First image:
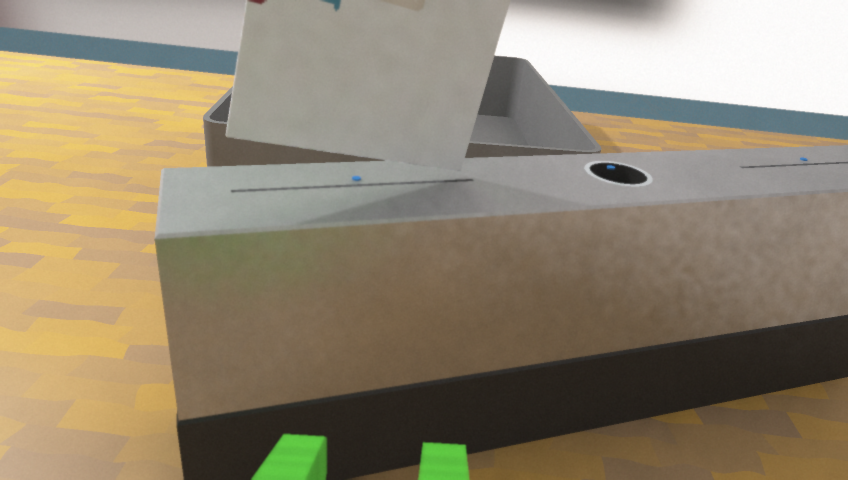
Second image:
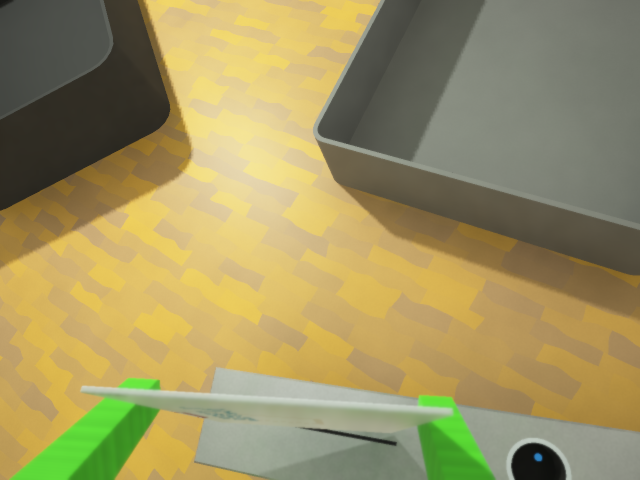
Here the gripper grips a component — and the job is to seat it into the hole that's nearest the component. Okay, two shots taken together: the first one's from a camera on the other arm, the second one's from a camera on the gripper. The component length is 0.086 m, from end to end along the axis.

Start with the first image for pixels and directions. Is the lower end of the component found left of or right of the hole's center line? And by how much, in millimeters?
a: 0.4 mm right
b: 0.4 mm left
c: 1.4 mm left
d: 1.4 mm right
c
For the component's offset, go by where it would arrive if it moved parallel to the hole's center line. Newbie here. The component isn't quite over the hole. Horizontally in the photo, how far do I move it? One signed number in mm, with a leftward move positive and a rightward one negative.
-1.4 mm
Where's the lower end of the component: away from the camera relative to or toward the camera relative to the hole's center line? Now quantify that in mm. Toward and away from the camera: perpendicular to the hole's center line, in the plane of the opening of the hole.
away, 0.3 mm
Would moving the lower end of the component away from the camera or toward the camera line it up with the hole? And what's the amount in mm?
toward, 0.3 mm
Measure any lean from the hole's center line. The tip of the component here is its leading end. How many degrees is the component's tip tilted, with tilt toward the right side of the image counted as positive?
-10°
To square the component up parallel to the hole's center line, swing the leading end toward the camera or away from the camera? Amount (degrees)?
away, 7°
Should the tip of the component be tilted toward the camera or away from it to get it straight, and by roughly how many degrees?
Away from the camera, 7°
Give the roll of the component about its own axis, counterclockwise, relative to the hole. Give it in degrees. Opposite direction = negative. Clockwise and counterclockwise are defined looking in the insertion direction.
6
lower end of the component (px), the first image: (354, 155)
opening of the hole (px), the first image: (359, 185)
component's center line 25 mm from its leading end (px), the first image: (381, 37)
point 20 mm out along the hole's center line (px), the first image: (363, 95)
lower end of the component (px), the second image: (305, 426)
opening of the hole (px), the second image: (314, 428)
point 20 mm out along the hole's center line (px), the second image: (296, 429)
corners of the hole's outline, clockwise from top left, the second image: (243, 413), (393, 441), (392, 445), (242, 417)
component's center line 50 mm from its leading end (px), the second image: (288, 416)
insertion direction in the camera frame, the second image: [0.25, 0.37, 0.90]
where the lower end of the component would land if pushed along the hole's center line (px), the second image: (310, 426)
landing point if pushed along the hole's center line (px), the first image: (353, 184)
